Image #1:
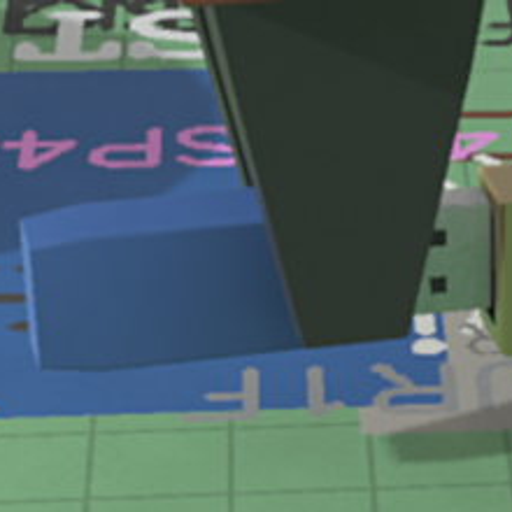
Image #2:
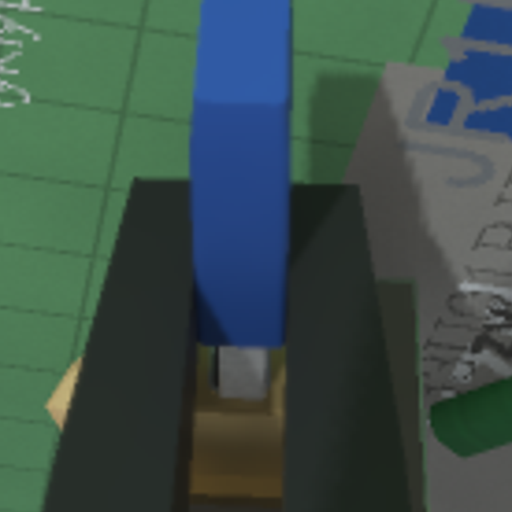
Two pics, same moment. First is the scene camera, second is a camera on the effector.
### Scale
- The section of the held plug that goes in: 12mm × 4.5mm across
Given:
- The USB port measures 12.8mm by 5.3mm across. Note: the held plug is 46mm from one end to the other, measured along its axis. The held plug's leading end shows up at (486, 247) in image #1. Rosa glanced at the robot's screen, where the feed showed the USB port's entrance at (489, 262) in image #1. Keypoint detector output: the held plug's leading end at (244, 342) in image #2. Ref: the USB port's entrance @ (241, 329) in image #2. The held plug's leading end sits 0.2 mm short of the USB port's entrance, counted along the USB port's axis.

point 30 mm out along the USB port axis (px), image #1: (199, 292)
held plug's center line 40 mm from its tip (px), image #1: (95, 287)
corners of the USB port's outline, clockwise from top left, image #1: (482, 195), (495, 215), (496, 328), (483, 307)
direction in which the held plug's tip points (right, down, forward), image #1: [0.94, -0.13, 0.31]
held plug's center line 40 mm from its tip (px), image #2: (243, 87)
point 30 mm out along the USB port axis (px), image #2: (240, 146)
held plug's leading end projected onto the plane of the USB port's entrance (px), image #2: (244, 343)
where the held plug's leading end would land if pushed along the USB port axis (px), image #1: (488, 247)
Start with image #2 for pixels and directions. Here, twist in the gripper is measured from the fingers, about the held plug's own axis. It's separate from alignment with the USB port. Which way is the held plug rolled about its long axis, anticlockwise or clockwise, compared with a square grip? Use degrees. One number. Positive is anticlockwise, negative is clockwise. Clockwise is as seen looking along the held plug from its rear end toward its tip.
0
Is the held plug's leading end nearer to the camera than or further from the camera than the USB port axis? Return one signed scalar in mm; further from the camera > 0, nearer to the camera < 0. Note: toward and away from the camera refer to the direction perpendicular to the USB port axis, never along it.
-1.6
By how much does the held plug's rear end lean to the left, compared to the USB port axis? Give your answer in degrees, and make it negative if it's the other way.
0
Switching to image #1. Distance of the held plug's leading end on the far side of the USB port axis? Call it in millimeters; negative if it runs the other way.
-0.4
